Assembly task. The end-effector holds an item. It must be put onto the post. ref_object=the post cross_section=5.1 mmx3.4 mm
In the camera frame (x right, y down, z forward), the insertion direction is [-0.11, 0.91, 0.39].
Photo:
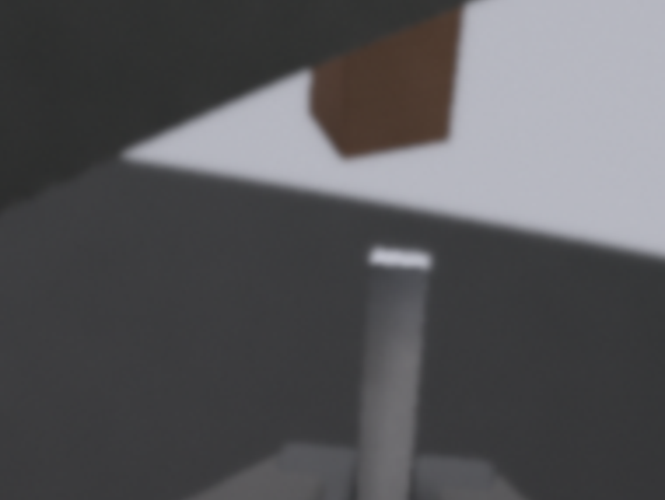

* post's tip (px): [400, 258]
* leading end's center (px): [378, 128]
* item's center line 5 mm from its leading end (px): [381, 78]
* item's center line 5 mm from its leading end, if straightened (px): [382, 72]
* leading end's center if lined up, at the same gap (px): [411, 131]
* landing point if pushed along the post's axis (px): [368, 254]
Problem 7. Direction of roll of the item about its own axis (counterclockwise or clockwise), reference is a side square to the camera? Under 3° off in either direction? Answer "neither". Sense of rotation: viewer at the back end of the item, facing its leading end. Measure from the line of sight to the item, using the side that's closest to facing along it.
counterclockwise
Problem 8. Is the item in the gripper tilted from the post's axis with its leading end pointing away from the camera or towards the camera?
away
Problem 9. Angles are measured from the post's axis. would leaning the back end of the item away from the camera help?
yes
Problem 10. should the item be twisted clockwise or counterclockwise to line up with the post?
clockwise
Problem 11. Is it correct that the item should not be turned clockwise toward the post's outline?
No
